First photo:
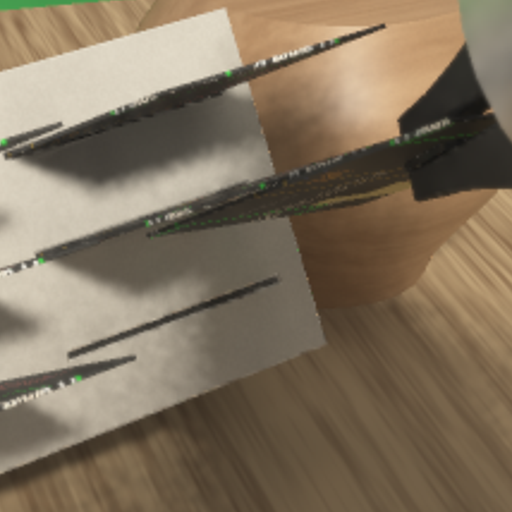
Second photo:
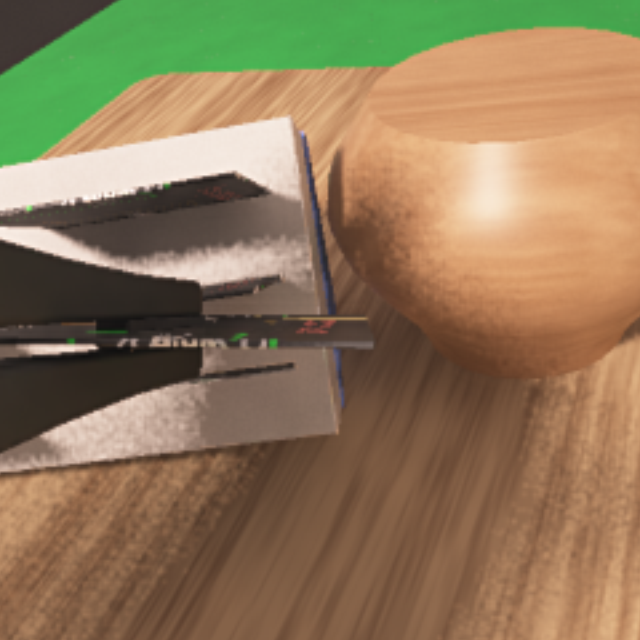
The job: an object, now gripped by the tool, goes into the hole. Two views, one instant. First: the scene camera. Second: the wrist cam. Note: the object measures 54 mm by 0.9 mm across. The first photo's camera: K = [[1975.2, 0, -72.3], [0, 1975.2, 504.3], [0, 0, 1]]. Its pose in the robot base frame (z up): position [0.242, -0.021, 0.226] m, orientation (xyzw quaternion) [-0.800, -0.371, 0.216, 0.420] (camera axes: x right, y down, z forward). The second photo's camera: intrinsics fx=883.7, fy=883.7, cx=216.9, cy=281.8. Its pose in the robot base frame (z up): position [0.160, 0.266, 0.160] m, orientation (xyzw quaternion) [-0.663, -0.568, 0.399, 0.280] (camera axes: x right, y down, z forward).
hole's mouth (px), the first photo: (177, 316)
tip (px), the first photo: (255, 219)
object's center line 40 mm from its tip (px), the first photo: (386, 171)
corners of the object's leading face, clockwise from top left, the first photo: (151, 233), (352, 202), (353, 206), (152, 237)
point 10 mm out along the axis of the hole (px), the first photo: (205, 309)
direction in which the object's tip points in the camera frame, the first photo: [-0.45, 0.09, 0.89]
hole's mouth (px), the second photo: (179, 380)
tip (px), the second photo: (240, 316)
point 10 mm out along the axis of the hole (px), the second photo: (170, 387)
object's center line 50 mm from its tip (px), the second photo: (202, 328)
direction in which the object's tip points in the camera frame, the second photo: [0.15, 0.00, 0.99]
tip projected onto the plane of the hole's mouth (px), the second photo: (246, 312)
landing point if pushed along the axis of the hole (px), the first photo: (225, 227)
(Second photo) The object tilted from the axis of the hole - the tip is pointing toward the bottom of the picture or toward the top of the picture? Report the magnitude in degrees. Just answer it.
down, 3°
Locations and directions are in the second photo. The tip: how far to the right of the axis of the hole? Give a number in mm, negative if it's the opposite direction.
15.8
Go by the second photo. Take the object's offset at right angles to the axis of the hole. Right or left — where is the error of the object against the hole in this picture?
Right
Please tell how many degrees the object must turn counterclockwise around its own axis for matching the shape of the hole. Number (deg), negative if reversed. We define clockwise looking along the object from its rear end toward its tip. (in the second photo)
8
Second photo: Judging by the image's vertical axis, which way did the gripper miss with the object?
Up
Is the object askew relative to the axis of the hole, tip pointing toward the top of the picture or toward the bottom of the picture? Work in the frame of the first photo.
down
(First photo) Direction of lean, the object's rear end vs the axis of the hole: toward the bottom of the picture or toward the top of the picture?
up
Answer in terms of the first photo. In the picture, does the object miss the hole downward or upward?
It misses upward in the picture.
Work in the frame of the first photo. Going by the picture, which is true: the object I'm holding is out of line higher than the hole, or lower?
higher
